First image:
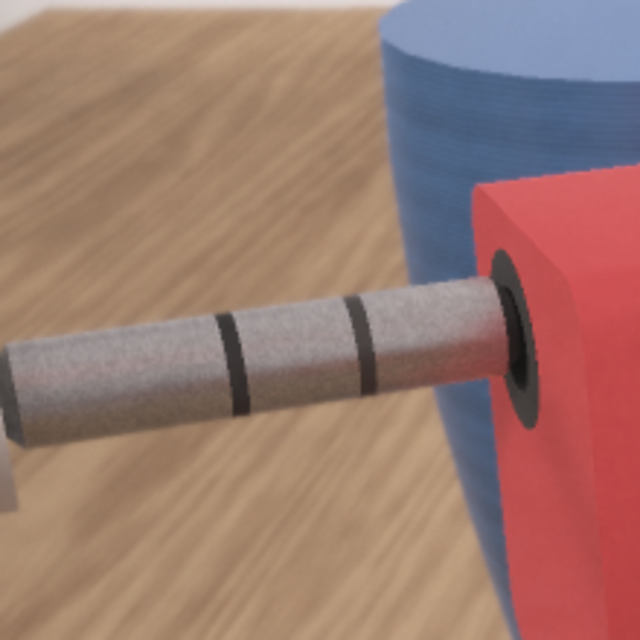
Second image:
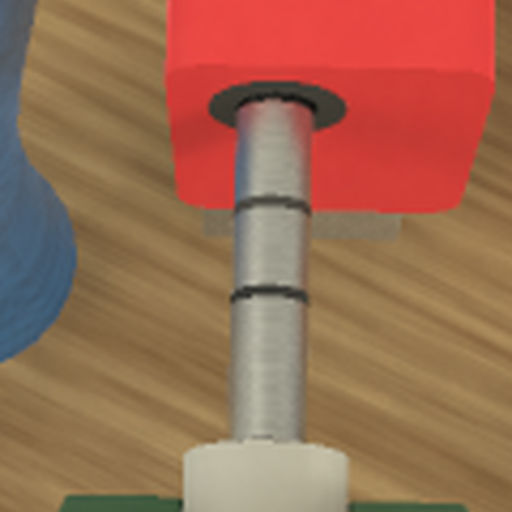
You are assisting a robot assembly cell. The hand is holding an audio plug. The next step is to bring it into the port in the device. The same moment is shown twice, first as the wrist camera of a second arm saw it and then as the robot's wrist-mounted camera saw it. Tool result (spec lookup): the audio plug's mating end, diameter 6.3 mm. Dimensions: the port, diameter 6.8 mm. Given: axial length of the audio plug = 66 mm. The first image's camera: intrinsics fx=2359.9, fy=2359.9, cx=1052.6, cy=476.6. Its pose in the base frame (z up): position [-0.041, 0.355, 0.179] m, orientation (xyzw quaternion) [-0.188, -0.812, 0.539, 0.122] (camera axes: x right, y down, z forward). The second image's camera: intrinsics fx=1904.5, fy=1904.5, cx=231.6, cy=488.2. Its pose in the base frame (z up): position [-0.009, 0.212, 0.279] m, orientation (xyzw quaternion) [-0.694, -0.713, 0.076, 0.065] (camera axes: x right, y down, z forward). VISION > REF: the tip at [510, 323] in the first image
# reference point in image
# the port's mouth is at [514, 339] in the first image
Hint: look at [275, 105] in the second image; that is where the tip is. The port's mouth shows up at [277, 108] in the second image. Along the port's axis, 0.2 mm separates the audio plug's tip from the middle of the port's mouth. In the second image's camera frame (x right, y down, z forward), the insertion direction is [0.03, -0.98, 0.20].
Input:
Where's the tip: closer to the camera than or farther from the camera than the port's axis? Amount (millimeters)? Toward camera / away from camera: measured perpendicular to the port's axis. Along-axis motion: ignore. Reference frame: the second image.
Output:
Closer, 1 mm
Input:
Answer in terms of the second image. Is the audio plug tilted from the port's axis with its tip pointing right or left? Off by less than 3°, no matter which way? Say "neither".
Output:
neither
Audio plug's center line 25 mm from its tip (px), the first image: [89, 386]
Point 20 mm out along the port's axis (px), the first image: [184, 389]
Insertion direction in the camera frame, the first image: [0.90, -0.17, 0.40]
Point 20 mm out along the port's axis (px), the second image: [271, 339]
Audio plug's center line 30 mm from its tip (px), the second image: [266, 458]
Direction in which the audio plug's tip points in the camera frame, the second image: [0.03, -0.98, 0.20]
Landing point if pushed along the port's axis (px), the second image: [275, 103]
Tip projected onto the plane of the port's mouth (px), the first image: [512, 323]
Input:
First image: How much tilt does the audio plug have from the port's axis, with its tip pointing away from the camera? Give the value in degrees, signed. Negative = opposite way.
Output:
0.0
